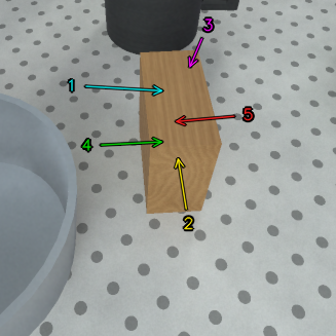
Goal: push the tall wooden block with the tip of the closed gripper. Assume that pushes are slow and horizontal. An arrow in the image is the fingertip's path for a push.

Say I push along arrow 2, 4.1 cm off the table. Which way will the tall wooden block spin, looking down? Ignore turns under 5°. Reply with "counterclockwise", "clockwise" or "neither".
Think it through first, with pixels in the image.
The push goes from (186, 209) to (178, 159).
In the image, it goes mostly up.
The center of mass is at (171, 134). Projected to the push's height, it's at (172, 123).
The push's line passes through the center of mass.
Pushing up, through the center of mass, slides it with almost no turn.
Answer: neither
